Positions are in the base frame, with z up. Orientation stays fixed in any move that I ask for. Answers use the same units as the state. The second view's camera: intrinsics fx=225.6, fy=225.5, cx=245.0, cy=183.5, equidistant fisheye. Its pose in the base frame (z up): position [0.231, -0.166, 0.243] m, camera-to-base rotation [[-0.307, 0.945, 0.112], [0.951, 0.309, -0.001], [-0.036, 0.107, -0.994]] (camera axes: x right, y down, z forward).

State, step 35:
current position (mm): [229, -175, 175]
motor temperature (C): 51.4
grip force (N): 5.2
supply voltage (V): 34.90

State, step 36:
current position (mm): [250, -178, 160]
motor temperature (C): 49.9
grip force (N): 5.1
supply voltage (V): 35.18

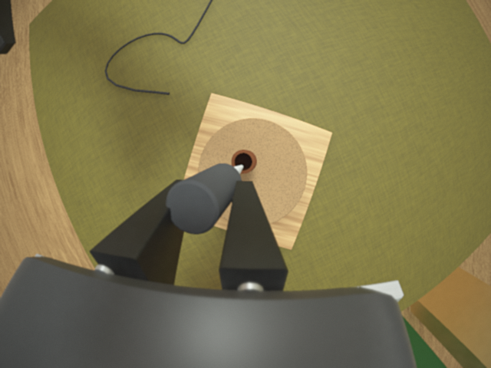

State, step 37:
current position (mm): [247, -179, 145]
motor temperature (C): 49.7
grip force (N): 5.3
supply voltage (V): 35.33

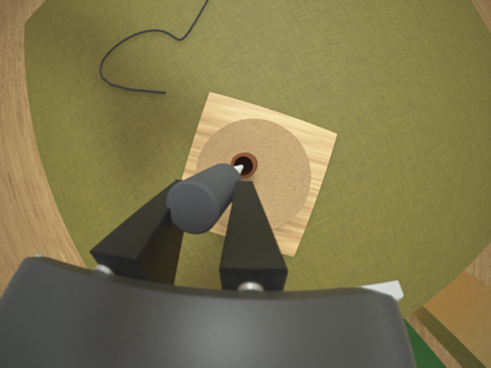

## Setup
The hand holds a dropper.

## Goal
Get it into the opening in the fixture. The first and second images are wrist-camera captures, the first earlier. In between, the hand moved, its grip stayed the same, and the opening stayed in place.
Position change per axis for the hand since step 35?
[18, -4, -30]
